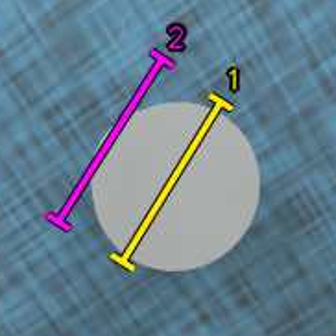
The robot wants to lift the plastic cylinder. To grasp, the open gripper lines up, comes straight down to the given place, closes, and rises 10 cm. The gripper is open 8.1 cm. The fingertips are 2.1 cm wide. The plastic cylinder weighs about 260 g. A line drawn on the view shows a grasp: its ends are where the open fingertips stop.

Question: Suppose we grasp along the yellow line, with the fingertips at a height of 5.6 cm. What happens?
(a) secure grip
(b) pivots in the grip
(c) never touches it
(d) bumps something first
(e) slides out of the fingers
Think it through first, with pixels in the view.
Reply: Open fingertips: (122, 261) and (220, 102)
Way in: clear.
The fingers overlap it by 2.5 cm from their tips.
Width at the pads: 6.7 cm
Once gripped, the pads press on it head-on.
Weight: about 260 g
Center of mass: (165, 182), 0.1 cm horizontally from the middle of where it's gripped
The pads can hold that.
Answer: a
